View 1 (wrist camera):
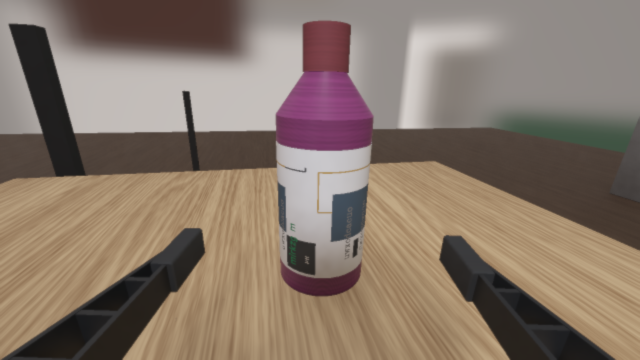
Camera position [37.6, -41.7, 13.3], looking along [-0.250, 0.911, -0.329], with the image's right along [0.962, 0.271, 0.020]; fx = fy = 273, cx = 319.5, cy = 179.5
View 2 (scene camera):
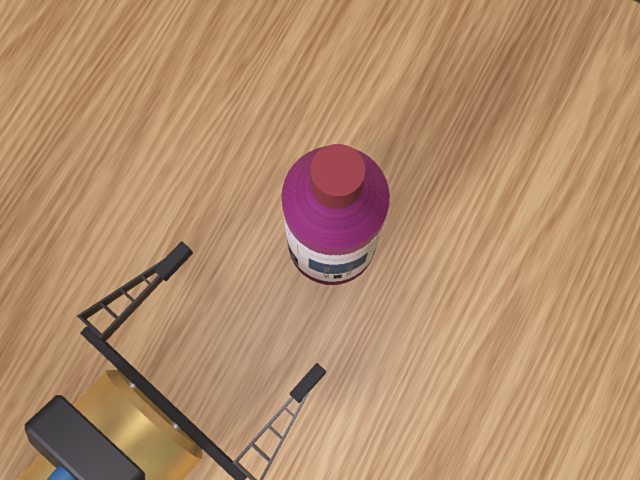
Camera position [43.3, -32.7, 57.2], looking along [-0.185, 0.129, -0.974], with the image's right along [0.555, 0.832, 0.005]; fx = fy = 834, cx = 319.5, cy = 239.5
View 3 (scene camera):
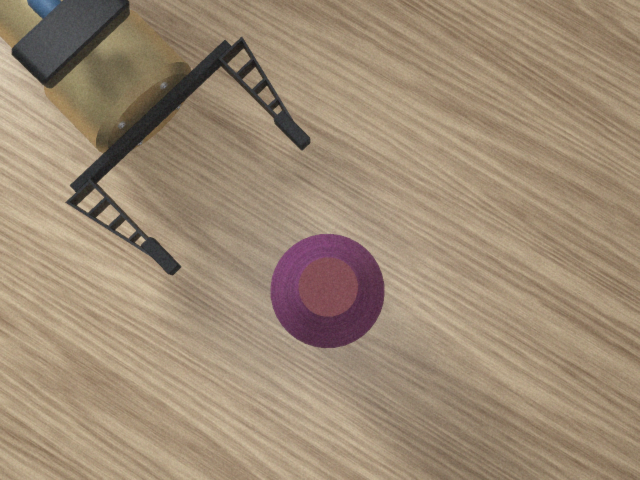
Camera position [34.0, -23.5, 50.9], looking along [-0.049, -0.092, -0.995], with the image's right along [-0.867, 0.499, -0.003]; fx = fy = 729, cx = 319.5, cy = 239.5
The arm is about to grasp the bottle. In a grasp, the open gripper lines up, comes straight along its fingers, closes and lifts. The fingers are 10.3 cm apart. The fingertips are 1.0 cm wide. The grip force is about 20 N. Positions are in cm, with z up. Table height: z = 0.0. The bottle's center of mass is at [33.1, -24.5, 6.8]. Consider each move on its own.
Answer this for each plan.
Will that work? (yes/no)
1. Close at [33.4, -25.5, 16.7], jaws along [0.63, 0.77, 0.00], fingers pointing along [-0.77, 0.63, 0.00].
no
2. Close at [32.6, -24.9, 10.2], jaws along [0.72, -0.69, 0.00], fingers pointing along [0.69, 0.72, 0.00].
yes
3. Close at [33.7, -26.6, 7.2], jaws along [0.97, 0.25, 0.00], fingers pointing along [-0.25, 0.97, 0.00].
no
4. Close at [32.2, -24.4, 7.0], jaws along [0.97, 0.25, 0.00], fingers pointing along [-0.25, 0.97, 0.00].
yes
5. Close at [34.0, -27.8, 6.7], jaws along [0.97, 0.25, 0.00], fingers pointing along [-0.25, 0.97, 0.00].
no
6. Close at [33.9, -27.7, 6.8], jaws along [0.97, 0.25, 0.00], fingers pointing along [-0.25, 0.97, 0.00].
no
